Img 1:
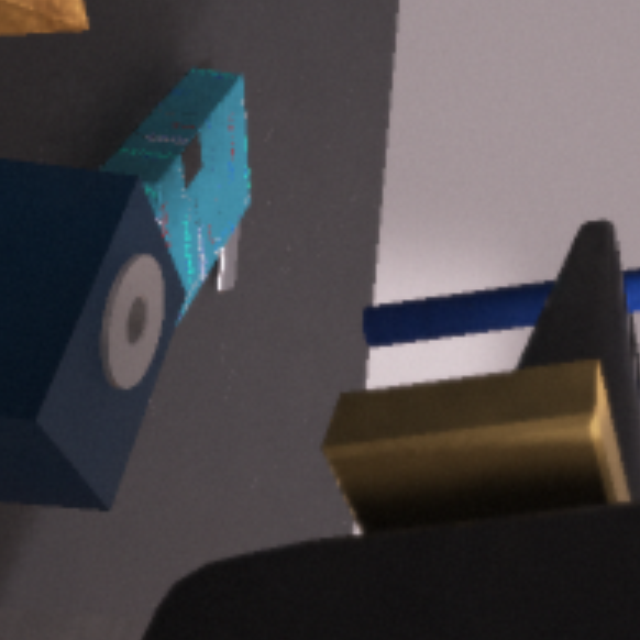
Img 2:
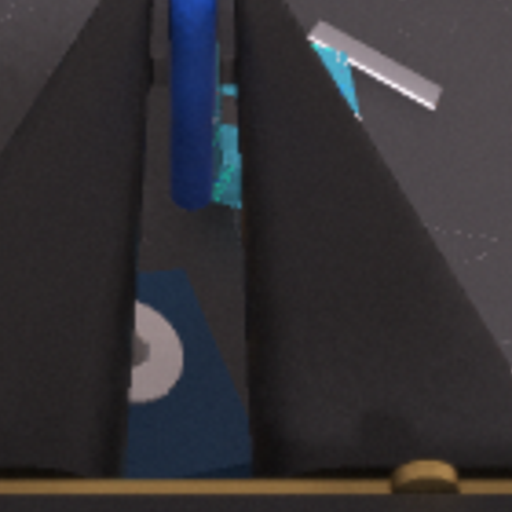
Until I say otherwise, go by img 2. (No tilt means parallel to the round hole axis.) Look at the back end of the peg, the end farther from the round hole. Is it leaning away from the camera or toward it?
Toward it
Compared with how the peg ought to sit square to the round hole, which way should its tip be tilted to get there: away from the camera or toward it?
Toward it
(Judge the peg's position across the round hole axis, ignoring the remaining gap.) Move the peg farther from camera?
No
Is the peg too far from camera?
Yes
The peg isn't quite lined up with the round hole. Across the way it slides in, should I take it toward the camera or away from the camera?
toward
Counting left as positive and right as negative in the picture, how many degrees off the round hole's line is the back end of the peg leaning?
17°
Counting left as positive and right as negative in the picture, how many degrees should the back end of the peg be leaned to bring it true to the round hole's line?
-17°
